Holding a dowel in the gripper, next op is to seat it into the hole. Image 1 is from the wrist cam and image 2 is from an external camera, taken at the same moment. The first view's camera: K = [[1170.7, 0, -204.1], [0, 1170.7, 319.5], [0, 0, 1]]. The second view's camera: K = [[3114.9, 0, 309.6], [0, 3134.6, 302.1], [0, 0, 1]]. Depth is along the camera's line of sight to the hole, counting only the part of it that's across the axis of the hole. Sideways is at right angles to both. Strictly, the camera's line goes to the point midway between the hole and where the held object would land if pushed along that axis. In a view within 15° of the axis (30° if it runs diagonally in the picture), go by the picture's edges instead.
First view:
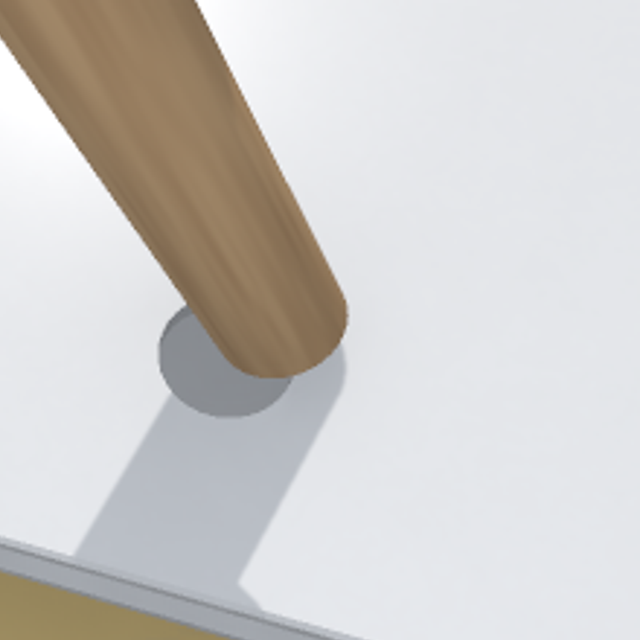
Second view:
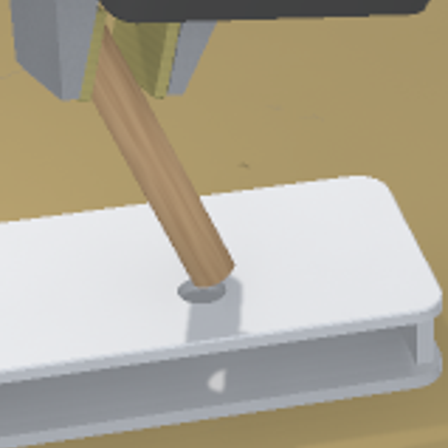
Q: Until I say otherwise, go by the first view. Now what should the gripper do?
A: Swing the dowel's tail end 23.0 degrees to the right and 3.0 degrees nearer to the camera, pivoting on its leading end. Move the dowel 2.4 mm to the left and 2.5 mm nearer to the camera. Then slide it straight in.
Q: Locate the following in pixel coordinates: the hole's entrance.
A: (226, 355)
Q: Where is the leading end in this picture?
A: (279, 321)
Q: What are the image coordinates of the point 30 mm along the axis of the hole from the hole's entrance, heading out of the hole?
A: (286, 124)
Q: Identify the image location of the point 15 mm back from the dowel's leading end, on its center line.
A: (201, 191)
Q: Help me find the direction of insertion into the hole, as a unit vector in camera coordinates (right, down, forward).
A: [0.25, 0.34, 0.91]
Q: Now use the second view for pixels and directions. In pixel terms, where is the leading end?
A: (213, 272)
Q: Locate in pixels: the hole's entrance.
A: (201, 290)
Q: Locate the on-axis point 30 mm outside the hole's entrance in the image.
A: (196, 137)
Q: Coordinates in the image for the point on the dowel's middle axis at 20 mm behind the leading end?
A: (163, 181)
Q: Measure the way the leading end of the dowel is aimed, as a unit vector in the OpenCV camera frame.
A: [0.40, 0.76, 0.51]
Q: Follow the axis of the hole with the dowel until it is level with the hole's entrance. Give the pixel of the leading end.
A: (213, 281)
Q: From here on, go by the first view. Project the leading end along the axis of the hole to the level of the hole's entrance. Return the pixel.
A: (276, 330)
